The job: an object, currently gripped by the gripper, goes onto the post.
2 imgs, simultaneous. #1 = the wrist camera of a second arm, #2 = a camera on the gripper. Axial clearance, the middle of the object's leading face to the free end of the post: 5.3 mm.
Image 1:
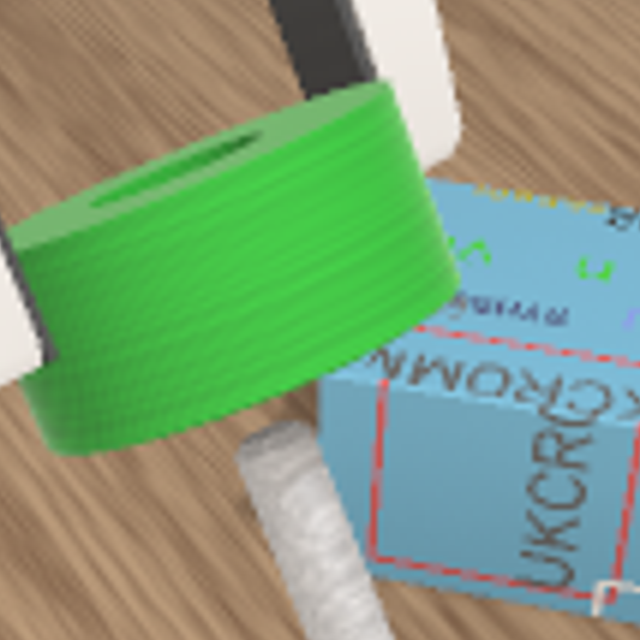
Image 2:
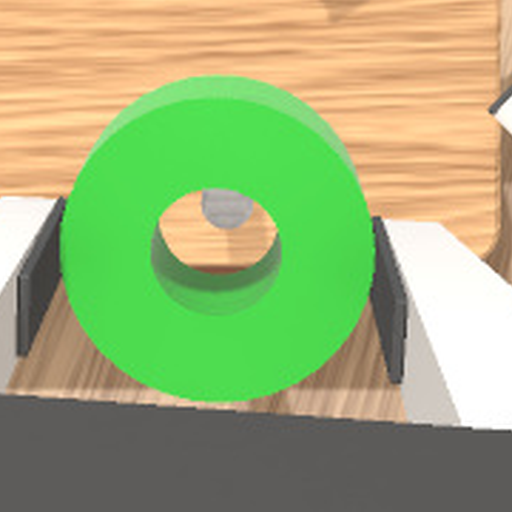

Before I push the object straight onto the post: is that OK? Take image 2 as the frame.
Yes. It's lined up and straight, so slide it straight on.
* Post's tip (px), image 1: (268, 431)
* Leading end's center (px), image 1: (252, 364)
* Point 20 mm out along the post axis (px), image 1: (172, 189)
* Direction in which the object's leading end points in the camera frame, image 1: [0.37, 0.86, 0.35]
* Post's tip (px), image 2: (226, 206)
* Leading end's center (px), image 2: (218, 216)
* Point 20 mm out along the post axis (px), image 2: (223, 250)
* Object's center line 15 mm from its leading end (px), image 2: (215, 250)
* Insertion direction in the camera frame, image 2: [0.09, -0.15, 0.98]
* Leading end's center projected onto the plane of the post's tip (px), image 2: (219, 205)
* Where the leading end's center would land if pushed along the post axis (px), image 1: (276, 426)
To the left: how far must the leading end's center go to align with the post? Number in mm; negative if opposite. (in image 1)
+1
